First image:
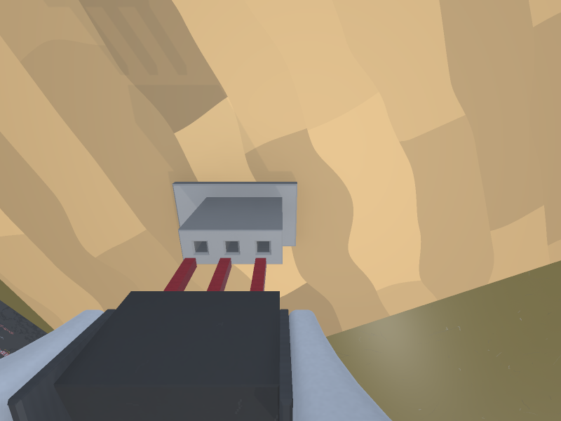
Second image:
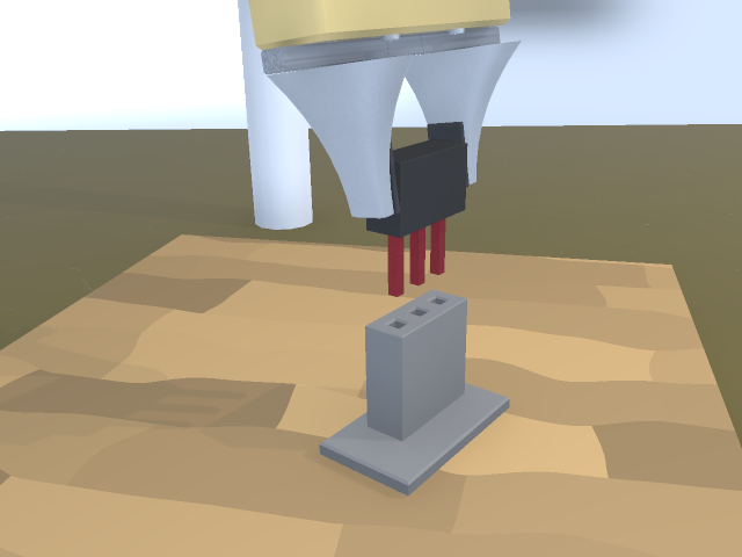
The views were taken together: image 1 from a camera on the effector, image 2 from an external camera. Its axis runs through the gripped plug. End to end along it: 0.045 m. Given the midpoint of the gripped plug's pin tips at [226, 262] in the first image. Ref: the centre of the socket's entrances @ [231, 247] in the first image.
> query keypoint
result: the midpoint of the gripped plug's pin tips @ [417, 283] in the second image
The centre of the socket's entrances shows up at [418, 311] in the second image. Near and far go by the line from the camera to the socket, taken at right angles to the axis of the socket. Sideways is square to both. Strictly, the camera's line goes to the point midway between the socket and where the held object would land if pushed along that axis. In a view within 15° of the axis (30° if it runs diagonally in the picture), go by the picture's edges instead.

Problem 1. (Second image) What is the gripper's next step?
It's lined up and straight, so guide it straight in.
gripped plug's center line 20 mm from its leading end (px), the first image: [210, 305]
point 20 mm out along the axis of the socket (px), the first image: [219, 281]
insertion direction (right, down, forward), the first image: [0.00, -0.37, 0.93]
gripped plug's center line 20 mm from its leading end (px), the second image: [417, 225]
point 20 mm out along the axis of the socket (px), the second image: [418, 255]
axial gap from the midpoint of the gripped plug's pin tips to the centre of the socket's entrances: 10.2 mm
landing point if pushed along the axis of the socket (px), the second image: [417, 310]
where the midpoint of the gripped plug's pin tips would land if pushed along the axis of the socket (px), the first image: [231, 247]
